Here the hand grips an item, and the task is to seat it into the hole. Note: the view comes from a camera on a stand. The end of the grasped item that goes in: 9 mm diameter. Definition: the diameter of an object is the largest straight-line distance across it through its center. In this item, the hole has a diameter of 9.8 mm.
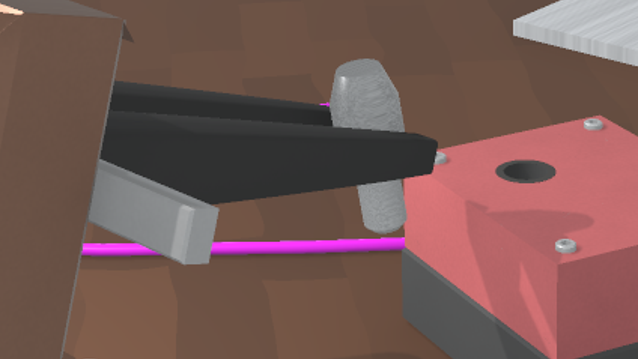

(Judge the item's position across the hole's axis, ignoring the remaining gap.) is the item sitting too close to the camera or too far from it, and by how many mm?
too close to the camera, 32.8 mm
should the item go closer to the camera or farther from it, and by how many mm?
farther from the camera, 32.8 mm
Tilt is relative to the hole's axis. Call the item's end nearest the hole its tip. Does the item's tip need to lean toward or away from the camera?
It needs to lean toward the camera.
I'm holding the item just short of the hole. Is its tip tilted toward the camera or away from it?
Away from the camera.
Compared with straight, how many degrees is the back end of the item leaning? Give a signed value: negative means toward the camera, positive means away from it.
-3°
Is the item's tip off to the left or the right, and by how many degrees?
The right, 8°
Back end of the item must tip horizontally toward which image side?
Right
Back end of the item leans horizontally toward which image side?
Left
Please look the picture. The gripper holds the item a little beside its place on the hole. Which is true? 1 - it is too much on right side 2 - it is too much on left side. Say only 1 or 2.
2
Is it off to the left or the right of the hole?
left
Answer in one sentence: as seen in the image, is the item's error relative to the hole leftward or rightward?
Its error is leftward.
